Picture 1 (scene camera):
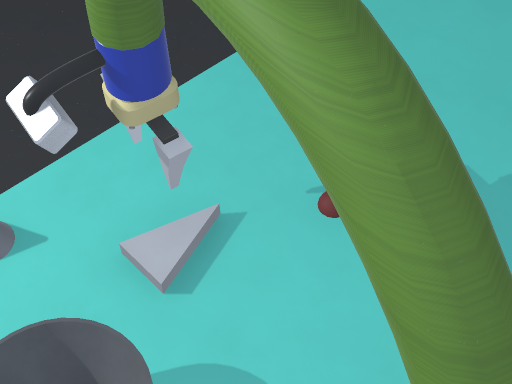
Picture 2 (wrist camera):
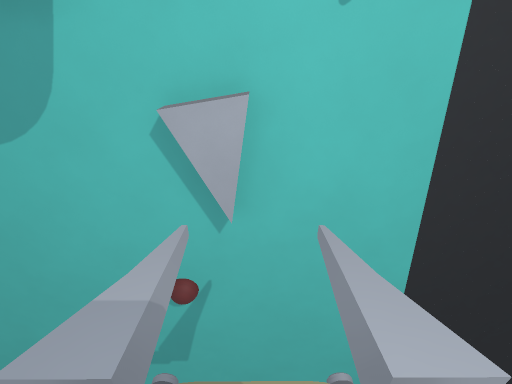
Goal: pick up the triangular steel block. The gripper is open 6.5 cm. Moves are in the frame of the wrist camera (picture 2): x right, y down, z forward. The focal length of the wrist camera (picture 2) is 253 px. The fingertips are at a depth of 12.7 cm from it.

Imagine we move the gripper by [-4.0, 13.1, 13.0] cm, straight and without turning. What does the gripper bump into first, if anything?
Nothing

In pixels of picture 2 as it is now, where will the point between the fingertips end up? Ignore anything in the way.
[215, 339]

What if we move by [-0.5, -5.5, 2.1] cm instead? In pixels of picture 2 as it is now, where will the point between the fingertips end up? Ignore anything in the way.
[245, 130]

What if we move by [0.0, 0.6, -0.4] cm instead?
[253, 243]
